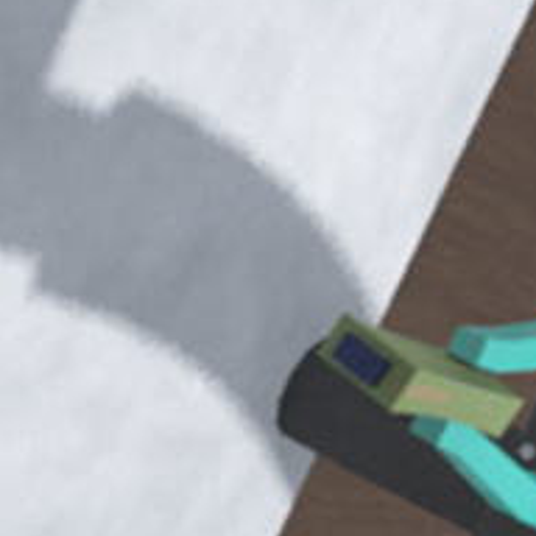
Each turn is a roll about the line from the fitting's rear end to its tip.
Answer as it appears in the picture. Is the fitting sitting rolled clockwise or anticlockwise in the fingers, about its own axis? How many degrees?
Clockwise, 9°
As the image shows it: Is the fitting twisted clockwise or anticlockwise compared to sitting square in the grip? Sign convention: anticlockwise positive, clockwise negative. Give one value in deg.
-9
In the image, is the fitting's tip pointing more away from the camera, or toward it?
Toward
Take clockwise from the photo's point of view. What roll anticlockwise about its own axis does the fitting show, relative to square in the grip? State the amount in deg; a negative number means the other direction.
-9
